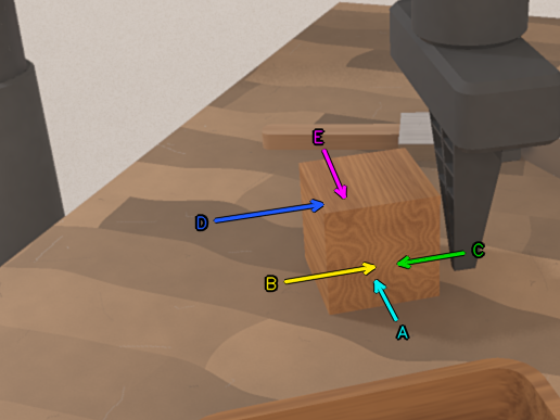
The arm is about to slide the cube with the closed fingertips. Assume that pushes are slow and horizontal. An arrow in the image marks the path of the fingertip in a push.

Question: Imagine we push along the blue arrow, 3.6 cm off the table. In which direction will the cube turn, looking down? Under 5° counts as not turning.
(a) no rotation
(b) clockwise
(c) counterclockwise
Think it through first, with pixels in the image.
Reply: The push goes from (215, 220) to (321, 204).
In the image, it goes mostly right.
The center of mass is at (368, 228). Projected to the push's height, it's at (368, 219).
The push's line passes above the center of mass.
Pushing right, above the center of mass, turns it clockwise.
Answer: b
